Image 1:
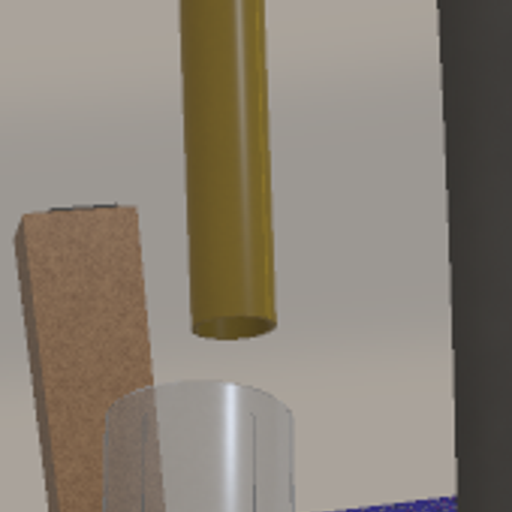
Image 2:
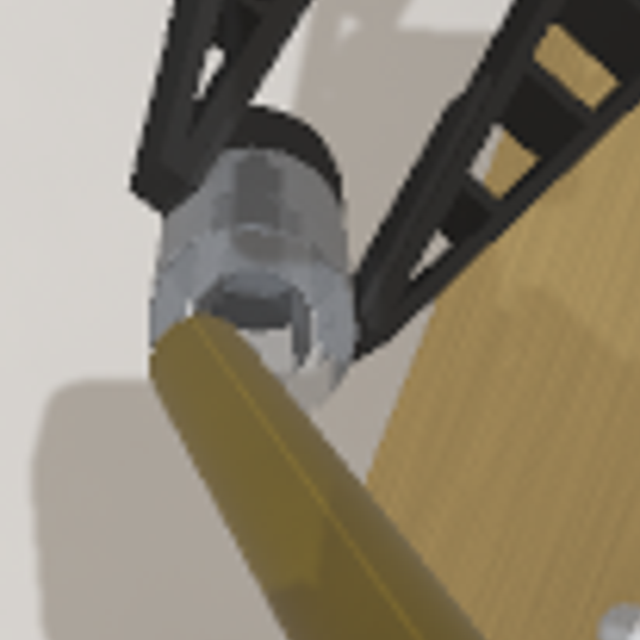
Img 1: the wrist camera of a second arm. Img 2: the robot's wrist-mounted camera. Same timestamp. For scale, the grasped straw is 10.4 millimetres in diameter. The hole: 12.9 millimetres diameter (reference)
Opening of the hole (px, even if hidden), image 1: (198, 420)
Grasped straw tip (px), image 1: (233, 328)
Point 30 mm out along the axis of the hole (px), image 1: (199, 192)
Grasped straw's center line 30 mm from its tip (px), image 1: (224, 81)
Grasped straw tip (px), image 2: (202, 367)
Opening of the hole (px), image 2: (252, 330)
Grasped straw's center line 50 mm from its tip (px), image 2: (288, 499)
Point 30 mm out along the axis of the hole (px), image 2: (250, 439)
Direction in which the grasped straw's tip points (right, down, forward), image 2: [-0.26, -0.40, 0.88]
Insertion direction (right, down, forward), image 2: [-0.09, -0.54, 0.84]
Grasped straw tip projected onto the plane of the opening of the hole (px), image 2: (205, 323)
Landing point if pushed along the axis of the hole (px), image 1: (234, 428)
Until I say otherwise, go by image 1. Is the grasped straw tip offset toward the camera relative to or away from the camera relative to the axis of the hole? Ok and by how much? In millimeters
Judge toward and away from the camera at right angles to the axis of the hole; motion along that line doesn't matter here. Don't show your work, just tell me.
Away, 2.6 mm
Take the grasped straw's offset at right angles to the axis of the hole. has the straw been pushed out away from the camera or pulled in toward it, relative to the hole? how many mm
pushed out away from the camera, 2.6 mm
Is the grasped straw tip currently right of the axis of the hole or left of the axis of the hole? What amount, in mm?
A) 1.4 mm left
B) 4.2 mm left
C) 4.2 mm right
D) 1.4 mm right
C
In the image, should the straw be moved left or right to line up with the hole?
Left
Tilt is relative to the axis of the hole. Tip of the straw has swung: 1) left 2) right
2
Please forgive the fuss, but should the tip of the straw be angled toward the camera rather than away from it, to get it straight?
Yes
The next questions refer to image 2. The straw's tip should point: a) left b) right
b
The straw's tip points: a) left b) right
a
